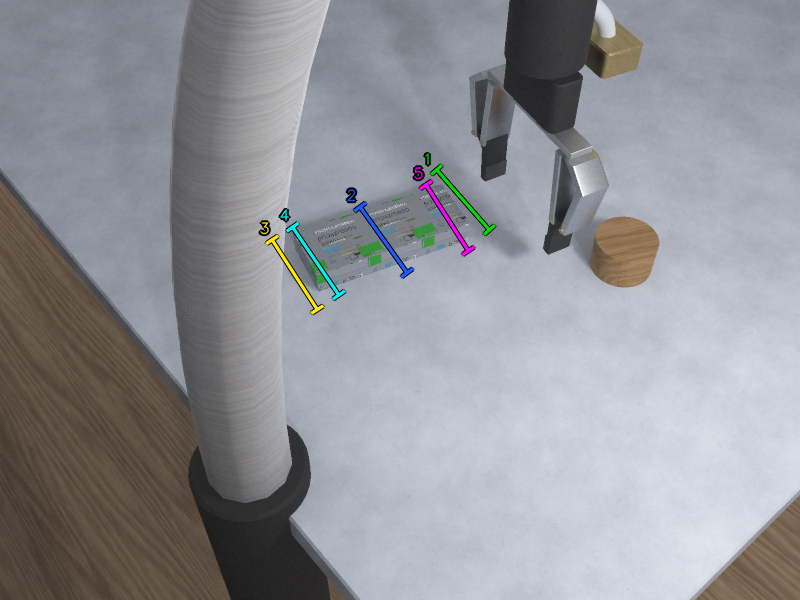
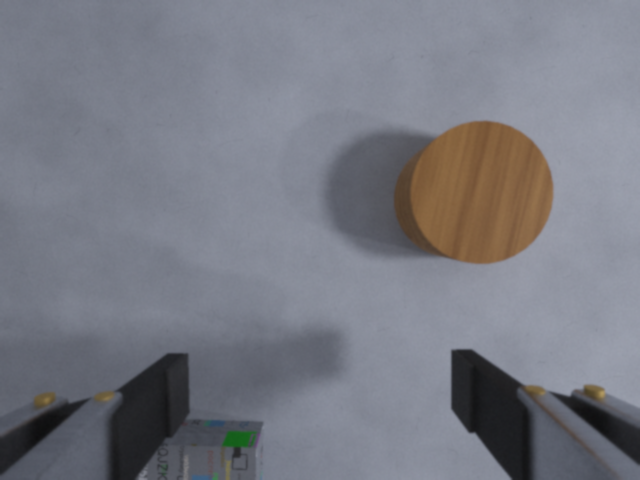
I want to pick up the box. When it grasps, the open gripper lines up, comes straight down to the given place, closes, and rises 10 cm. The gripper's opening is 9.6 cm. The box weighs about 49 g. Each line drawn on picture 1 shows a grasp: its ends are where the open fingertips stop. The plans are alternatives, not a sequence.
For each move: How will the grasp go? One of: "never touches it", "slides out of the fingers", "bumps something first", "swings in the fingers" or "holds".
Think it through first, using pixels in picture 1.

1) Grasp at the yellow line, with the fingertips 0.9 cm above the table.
Open fingertips: (272, 239) and (317, 309)
Way in: clear.
Between the pads: nothing. They close 0.2 cm to the side of it.
Answer: never touches it

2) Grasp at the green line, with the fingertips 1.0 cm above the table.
Open fingertips: (436, 169) and (489, 229)
Way in: clear.
Between the pads: nothing. They close 0.3 cm to the side of it.
Answer: never touches it
